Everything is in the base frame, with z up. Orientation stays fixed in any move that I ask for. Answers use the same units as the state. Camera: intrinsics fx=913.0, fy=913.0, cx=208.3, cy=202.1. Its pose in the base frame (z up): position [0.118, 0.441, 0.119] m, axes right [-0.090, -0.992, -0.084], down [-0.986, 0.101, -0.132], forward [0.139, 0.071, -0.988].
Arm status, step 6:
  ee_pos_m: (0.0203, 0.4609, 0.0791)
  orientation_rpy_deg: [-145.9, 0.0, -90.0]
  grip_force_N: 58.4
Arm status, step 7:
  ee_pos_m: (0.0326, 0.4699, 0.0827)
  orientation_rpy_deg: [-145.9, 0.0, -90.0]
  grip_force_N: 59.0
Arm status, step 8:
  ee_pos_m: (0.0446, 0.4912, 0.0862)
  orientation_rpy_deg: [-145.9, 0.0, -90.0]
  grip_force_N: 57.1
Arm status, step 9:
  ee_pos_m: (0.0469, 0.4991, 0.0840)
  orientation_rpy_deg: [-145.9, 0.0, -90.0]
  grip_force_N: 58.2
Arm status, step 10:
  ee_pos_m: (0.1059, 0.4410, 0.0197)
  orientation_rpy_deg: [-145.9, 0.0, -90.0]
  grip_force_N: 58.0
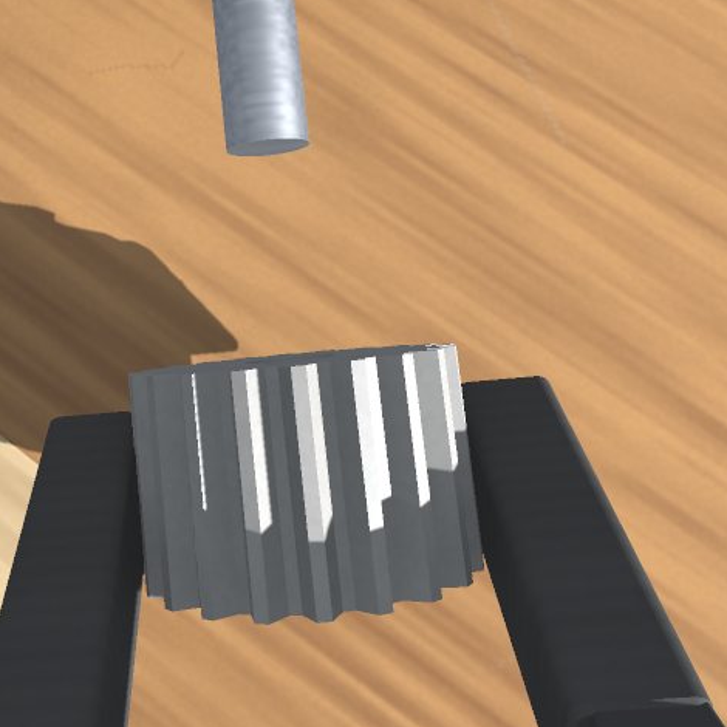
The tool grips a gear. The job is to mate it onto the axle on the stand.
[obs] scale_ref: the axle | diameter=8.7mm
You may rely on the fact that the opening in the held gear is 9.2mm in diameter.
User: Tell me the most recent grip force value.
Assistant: 58.0 N
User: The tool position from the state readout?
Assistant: (0.1059, 0.4410, 0.0197)
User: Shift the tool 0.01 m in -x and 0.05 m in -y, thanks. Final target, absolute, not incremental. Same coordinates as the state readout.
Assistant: (0.0959, 0.3910, 0.0197)
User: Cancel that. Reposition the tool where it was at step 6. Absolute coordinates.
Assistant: (0.0203, 0.4609, 0.0791)
